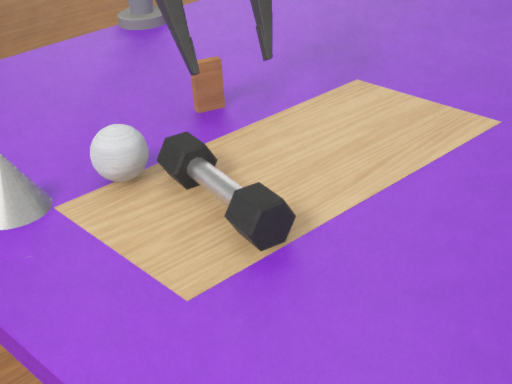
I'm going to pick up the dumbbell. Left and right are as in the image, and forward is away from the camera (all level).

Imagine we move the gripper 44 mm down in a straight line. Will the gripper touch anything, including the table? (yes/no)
no
